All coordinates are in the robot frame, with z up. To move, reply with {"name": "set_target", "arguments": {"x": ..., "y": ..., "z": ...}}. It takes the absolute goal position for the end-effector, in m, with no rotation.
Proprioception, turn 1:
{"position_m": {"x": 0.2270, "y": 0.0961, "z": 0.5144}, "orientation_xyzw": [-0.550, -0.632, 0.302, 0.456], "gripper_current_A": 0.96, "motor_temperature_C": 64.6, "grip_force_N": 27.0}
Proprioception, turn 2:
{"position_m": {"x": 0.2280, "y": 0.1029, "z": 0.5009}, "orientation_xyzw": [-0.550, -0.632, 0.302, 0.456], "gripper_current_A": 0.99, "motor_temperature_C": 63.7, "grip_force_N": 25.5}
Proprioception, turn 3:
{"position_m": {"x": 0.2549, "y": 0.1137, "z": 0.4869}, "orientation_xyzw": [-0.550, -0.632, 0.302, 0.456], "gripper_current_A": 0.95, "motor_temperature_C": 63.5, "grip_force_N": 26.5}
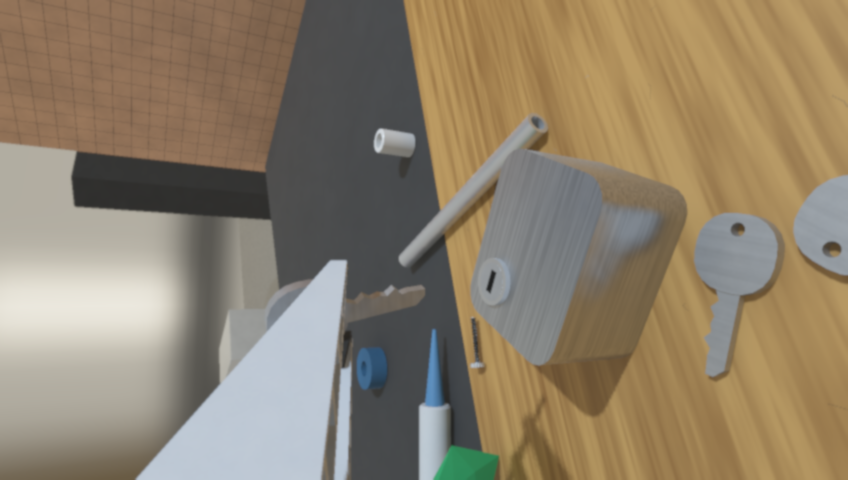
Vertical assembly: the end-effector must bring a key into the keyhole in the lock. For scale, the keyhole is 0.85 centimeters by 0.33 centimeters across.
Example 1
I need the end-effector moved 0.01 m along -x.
{"name": "set_target", "arguments": {"x": 0.2449, "y": 0.1137, "z": 0.4869}}
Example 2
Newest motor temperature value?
63.5 C
